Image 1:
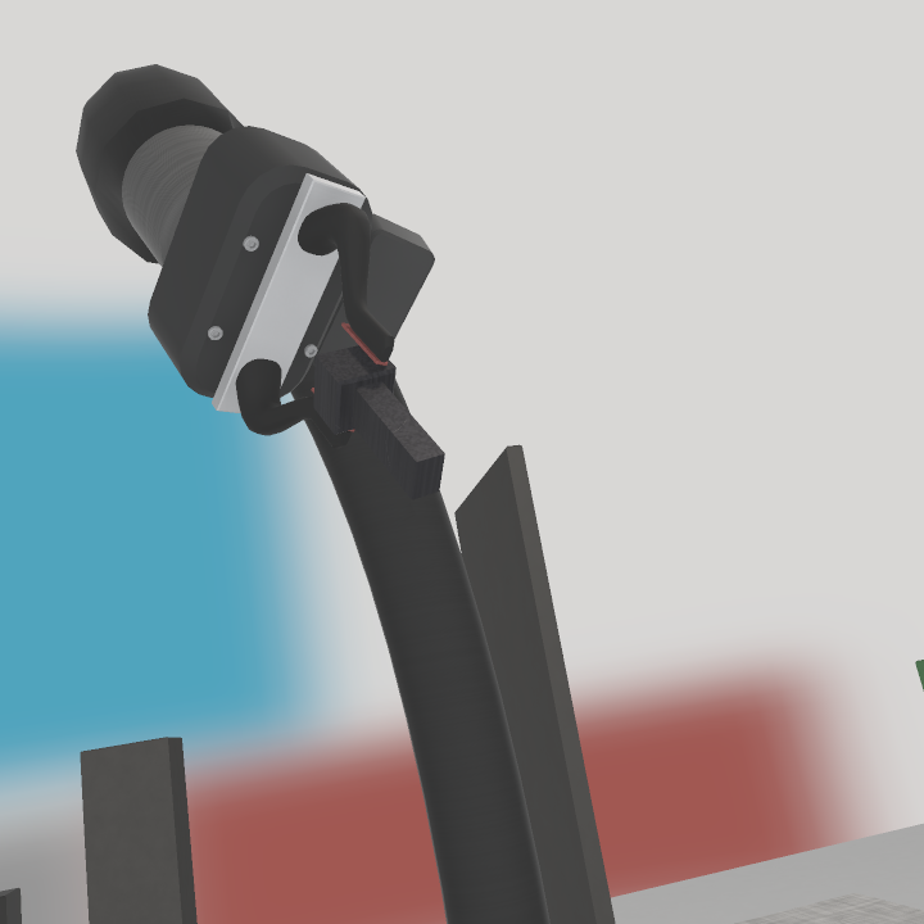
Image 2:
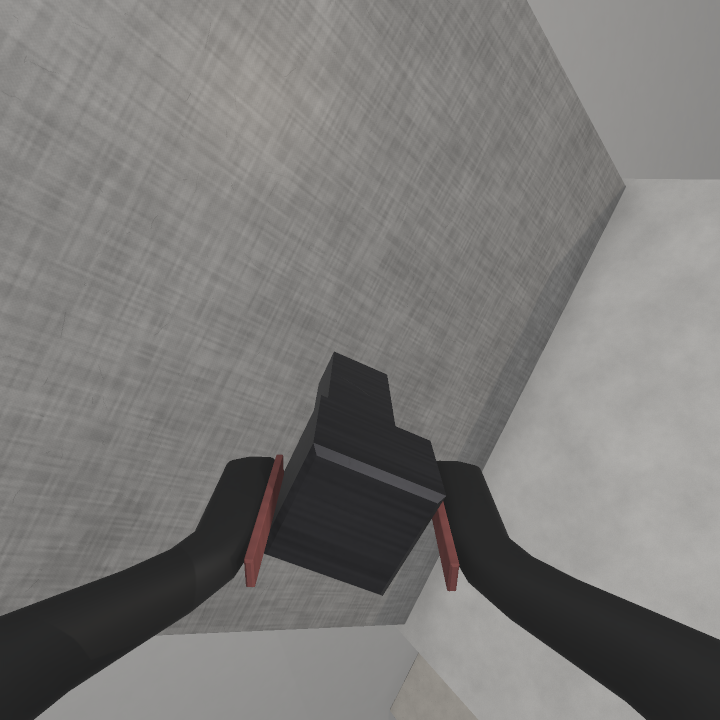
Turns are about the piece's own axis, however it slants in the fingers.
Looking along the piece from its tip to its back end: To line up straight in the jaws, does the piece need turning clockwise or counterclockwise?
Clockwise
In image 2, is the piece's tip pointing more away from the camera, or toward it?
Away
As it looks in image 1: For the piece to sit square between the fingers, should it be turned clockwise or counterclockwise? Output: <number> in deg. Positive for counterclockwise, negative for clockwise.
-24
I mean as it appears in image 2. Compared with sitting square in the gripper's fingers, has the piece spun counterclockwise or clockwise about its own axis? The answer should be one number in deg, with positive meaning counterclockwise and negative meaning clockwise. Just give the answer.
-24
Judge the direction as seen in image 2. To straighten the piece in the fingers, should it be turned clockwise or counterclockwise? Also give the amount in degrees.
Counterclockwise, 24 degrees
